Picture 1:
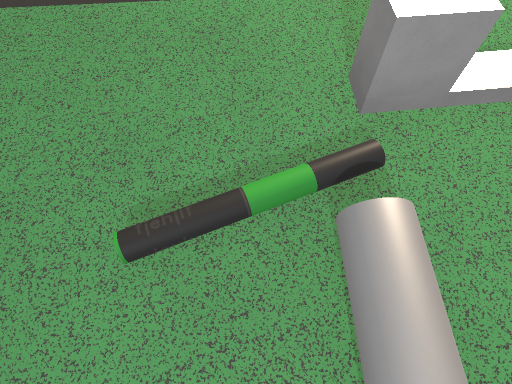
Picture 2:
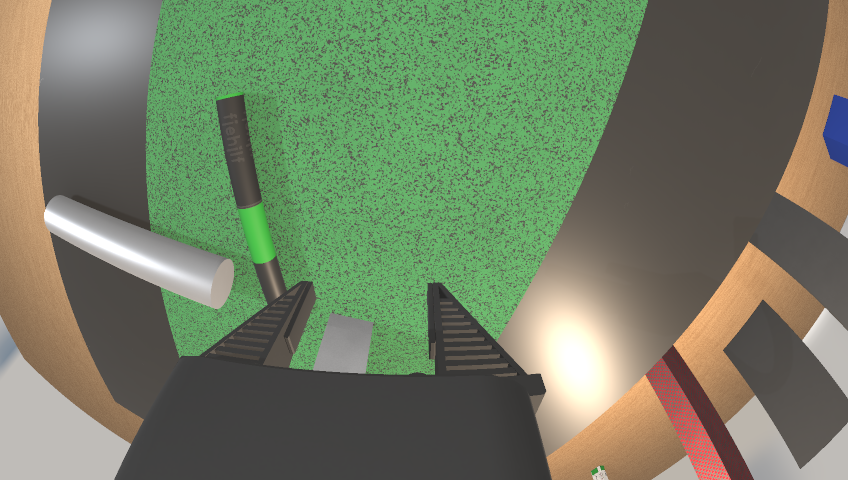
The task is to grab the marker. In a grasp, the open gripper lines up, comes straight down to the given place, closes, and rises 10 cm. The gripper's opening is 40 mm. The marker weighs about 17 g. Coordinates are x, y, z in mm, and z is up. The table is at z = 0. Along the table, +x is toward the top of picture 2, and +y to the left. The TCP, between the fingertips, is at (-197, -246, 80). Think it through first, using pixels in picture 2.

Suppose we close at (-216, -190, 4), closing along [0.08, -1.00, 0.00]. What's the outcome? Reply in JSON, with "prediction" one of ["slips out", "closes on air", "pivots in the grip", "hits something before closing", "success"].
Open fingertips: (269, 241) and (329, 235)
Their height above the table: 4 mm
Way in: a finger hits the marker at (254, 245).
Answer: {"prediction": "hits something before closing"}
